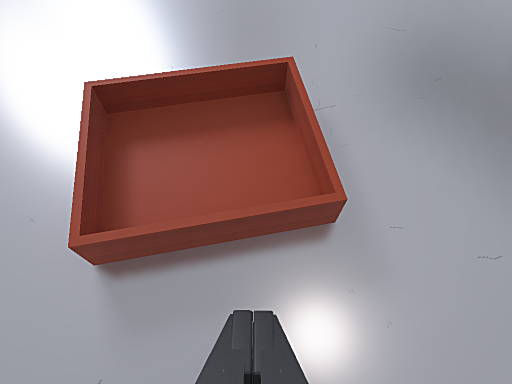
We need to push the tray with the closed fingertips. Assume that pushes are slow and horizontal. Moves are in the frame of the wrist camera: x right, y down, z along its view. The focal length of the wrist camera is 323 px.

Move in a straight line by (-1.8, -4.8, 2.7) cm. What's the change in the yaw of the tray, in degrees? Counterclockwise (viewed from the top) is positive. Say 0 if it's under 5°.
0

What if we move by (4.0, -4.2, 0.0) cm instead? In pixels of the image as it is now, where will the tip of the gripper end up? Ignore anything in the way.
(355, 216)

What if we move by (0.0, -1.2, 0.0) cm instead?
(252, 292)

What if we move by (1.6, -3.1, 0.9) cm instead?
(292, 242)
